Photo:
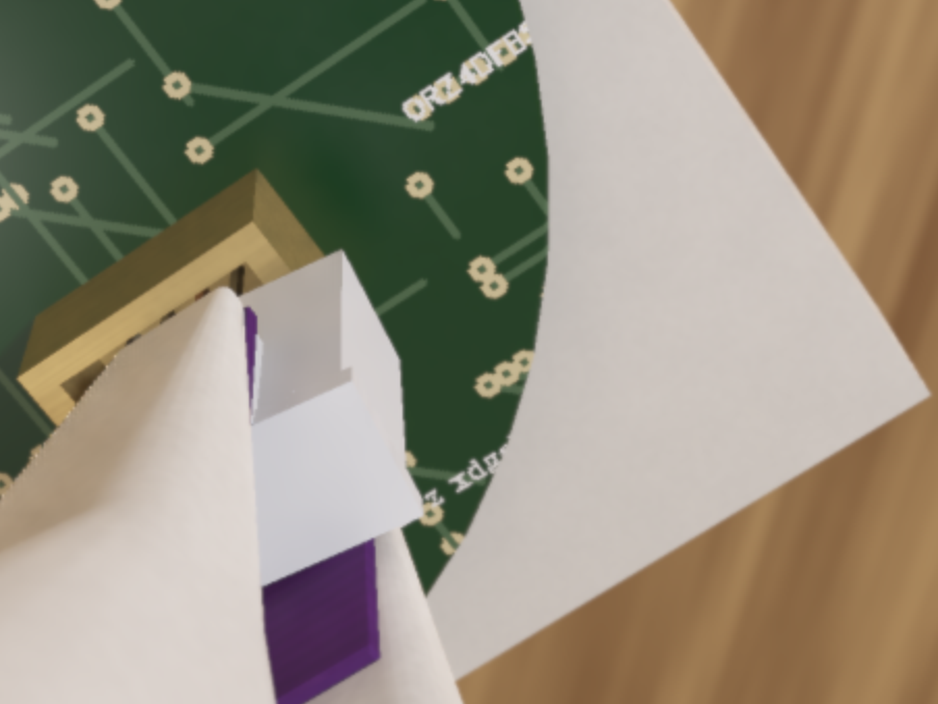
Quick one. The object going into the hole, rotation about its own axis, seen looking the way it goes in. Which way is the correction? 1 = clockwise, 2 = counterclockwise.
2
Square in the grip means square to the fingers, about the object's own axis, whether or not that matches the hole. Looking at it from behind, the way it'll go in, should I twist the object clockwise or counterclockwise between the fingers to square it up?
counterclockwise
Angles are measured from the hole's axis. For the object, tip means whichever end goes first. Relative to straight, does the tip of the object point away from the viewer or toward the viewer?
away
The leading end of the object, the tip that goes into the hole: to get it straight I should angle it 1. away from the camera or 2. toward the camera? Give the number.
2
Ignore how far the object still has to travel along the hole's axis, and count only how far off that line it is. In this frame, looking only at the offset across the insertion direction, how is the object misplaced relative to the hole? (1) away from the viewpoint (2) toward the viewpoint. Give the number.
2
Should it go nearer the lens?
No
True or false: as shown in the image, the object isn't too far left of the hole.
True
